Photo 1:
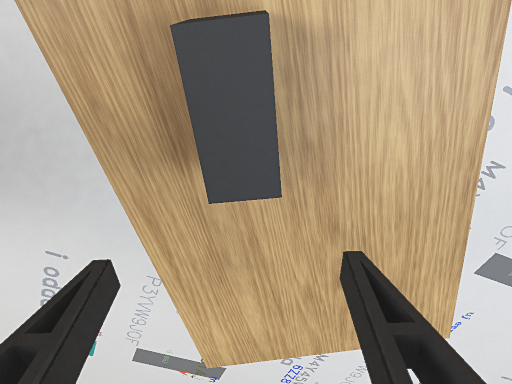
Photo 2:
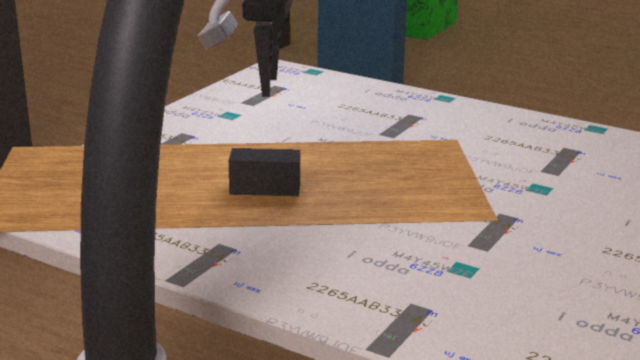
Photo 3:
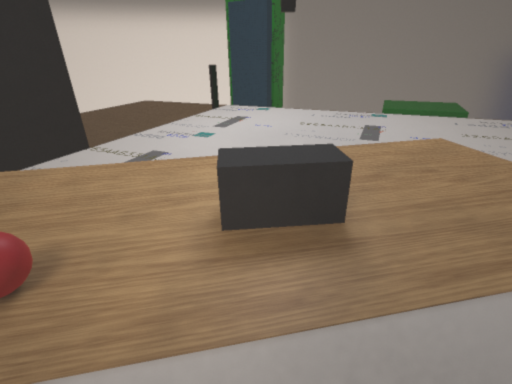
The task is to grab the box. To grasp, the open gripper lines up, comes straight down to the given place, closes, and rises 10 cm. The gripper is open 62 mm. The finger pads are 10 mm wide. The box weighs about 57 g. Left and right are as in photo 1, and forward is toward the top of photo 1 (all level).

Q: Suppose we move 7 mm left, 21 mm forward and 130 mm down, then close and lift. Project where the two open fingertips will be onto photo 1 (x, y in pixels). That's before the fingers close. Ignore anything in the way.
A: (178, 85) and (282, 80)

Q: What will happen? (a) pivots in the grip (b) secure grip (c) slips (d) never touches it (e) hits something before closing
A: b

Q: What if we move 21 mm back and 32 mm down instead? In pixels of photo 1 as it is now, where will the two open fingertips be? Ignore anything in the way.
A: (158, 251) and (314, 246)

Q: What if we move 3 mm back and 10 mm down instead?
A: (130, 255) and (332, 248)
